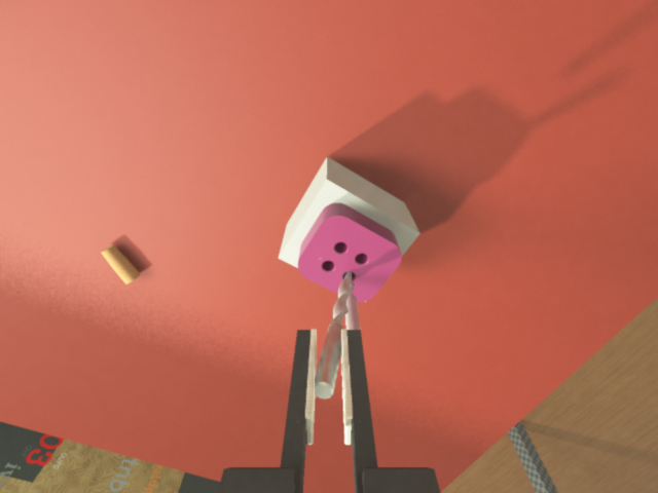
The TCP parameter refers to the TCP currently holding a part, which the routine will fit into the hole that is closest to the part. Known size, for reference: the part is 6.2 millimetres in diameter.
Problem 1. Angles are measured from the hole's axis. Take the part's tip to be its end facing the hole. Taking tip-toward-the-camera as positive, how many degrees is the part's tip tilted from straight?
-6 degrees
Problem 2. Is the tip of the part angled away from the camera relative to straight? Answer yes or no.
yes
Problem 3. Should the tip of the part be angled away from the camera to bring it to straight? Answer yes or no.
no
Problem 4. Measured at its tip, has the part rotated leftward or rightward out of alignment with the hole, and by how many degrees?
Rightward, 8°
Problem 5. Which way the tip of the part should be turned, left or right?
It should be turned to the left.
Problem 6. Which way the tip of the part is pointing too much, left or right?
It points too much to the right.
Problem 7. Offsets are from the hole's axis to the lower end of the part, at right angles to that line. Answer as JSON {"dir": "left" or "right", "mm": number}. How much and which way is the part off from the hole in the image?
{"dir": "right", "mm": 2.0}
